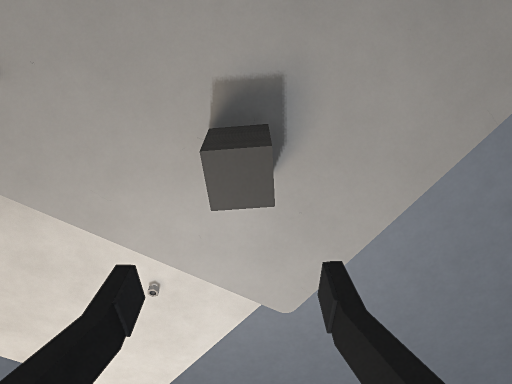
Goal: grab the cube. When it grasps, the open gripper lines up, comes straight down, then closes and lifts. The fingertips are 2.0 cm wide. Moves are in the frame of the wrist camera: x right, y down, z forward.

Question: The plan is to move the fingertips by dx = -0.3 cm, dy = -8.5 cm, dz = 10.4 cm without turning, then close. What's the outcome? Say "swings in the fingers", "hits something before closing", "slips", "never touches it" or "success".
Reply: success

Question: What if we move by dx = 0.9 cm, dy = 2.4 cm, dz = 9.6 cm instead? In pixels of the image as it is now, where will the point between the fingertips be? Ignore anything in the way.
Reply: (253, 271)

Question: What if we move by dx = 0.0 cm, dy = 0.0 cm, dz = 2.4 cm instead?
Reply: (234, 265)

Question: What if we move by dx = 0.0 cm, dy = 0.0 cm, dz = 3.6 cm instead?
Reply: (236, 259)

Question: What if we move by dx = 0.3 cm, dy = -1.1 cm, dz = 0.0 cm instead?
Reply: (237, 253)

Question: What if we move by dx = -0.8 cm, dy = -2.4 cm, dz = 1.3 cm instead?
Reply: (214, 219)

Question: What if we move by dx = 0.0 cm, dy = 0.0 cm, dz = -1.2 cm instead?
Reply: (227, 290)

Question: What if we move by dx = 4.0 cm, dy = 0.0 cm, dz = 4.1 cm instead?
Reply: (307, 257)

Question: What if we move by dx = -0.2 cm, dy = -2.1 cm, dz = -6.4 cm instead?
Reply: (190, 276)
